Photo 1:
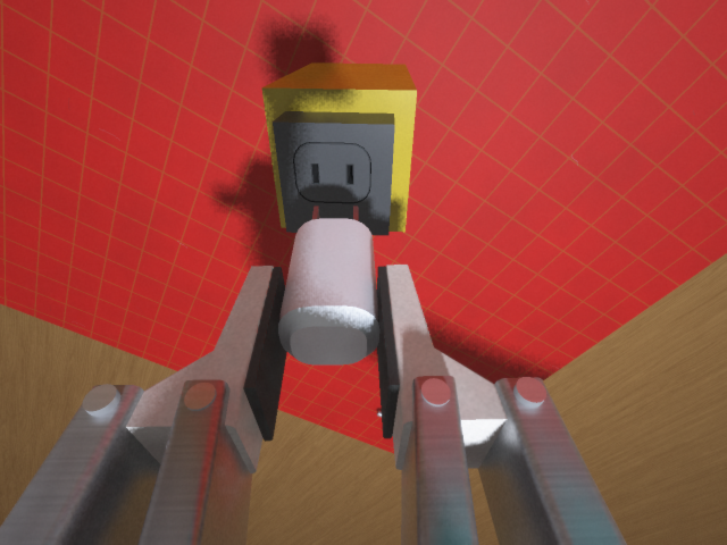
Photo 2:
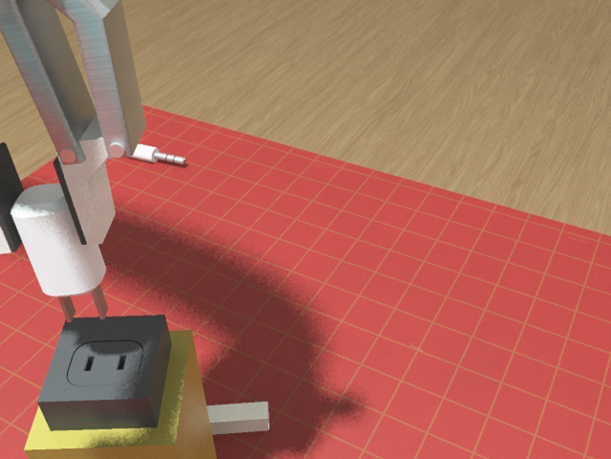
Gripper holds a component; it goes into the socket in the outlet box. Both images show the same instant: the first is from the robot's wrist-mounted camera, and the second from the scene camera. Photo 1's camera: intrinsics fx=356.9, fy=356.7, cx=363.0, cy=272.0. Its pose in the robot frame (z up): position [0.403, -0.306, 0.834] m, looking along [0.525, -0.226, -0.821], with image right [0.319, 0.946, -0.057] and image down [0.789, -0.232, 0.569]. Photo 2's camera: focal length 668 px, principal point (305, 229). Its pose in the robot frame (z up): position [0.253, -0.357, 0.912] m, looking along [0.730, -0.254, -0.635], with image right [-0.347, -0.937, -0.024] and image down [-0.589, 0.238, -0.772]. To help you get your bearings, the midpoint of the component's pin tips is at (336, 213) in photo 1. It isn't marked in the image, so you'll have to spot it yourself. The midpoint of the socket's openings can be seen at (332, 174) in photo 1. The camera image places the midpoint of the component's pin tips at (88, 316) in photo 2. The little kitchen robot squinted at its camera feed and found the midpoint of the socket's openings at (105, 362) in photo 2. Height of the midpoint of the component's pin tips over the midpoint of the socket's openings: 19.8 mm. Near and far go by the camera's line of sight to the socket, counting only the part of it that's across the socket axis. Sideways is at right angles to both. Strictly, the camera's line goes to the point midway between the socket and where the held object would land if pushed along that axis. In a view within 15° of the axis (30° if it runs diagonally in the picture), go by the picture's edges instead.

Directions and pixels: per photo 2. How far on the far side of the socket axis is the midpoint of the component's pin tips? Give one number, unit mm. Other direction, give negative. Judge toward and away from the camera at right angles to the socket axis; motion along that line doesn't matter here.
+7.1
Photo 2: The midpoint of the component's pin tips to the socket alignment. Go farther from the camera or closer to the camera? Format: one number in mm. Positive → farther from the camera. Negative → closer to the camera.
-7.1
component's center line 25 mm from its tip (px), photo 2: (68, 262)
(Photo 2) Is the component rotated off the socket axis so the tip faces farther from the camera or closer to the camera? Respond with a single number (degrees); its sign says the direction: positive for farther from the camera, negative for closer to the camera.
-8
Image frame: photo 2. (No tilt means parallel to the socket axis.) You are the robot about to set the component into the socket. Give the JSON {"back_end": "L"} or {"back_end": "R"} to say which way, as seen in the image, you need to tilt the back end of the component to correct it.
{"back_end": "R"}
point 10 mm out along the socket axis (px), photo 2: (100, 345)
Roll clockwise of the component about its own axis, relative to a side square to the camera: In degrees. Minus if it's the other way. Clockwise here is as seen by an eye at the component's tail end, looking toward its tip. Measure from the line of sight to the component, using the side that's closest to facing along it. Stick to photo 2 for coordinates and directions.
+27
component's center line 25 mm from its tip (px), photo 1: (333, 262)
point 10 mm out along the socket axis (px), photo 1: (328, 184)
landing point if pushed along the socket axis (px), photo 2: (99, 350)
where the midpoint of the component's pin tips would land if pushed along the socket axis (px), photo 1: (342, 190)
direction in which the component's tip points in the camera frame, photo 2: [0.11, 0.84, 0.54]
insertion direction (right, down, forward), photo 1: [0.06, -0.57, 0.82]
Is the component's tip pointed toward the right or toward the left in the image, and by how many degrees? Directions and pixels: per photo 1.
Toward the left, 7°
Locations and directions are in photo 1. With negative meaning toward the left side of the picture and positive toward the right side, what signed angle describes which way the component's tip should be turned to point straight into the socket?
+7°
